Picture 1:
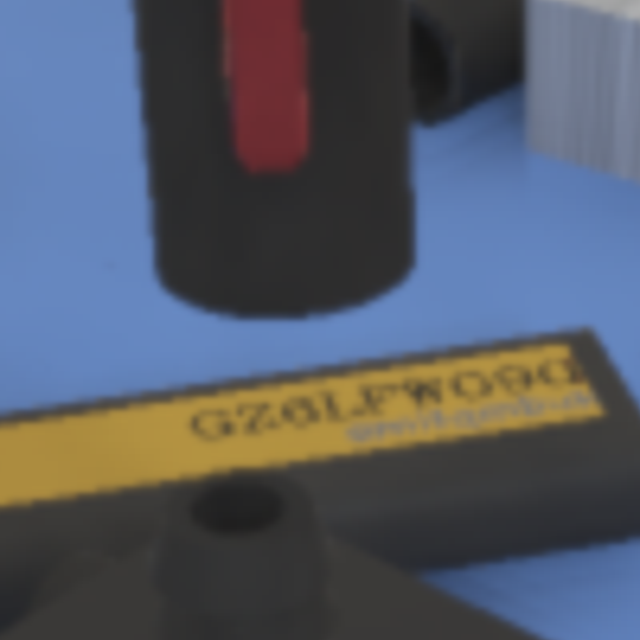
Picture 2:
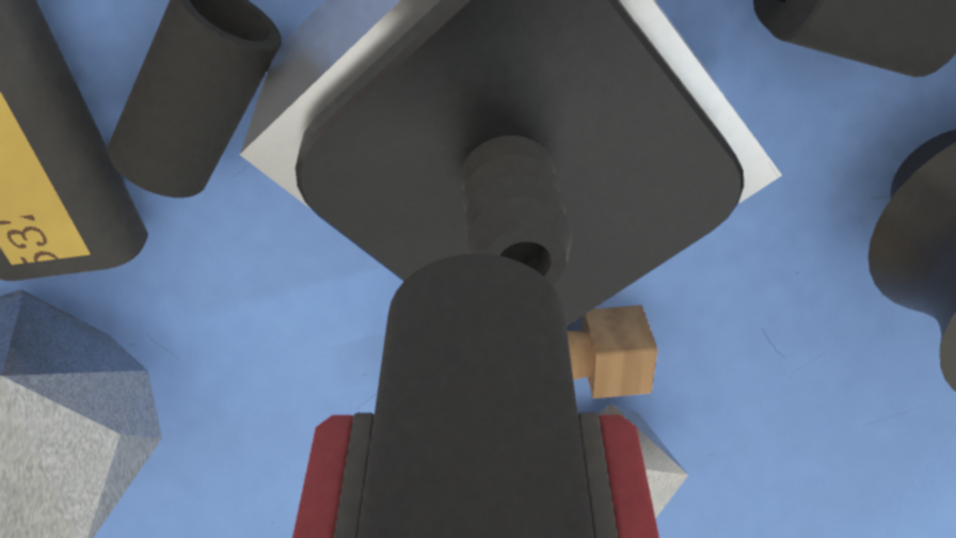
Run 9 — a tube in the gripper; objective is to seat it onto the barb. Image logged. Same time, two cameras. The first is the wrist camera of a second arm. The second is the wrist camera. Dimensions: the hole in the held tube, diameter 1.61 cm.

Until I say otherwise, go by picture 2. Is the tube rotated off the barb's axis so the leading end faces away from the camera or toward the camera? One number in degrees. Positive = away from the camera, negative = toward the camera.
1
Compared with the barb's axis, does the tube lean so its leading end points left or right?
Right
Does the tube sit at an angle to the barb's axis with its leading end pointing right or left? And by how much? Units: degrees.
Right, 4 degrees
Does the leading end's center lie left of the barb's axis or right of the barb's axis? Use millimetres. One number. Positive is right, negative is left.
-7
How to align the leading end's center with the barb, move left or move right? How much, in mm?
Right, 7 mm
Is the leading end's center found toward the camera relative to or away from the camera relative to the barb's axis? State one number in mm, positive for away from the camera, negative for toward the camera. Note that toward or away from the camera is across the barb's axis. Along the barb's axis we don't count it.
-7
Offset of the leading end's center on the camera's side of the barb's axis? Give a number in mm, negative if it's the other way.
7
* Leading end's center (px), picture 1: [285, 265]
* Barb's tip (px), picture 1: [237, 508]
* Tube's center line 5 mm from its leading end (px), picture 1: [282, 208]
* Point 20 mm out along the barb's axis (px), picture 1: [221, 293]
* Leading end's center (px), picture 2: [476, 321]
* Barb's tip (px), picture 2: [524, 263]
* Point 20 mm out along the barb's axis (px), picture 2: [543, 365]
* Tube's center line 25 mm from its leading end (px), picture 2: [475, 503]
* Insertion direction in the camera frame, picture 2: [-0.07, -0.63, 0.77]
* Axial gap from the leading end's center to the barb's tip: 18 mm
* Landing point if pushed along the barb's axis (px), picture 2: [467, 234]
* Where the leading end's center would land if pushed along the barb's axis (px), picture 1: [296, 449]
